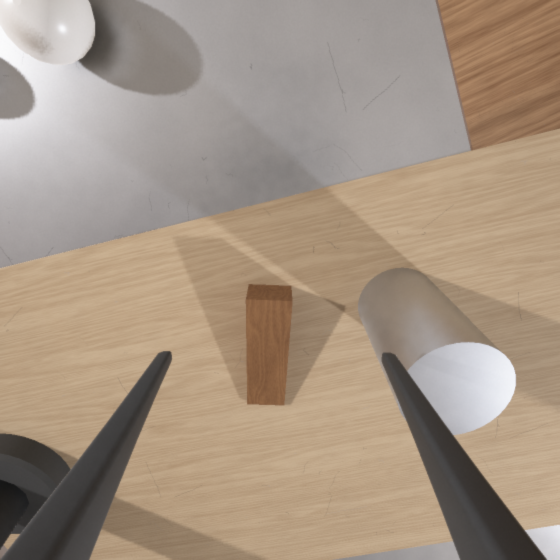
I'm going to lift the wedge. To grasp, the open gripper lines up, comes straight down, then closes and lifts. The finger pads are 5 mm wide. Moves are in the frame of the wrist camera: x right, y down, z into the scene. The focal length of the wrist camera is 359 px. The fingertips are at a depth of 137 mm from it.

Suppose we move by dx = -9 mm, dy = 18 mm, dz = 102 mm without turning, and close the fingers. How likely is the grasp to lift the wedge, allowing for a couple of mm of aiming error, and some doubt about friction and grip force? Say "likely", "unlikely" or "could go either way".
likely

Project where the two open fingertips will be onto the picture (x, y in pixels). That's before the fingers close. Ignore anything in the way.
(205, 350) and (325, 351)

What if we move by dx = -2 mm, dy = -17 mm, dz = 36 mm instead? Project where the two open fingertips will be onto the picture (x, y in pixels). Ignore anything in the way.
(189, 304) and (356, 305)

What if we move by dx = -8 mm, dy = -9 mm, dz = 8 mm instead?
(157, 328) and (355, 329)

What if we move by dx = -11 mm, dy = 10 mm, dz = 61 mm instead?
(184, 350) and (329, 350)

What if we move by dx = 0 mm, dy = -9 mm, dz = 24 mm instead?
(188, 323) and (366, 324)

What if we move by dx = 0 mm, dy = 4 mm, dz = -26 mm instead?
(146, 387) and (405, 389)

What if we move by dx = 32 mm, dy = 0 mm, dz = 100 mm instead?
(266, 323) and (388, 324)

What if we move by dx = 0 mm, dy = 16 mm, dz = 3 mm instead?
(174, 394) and (379, 395)
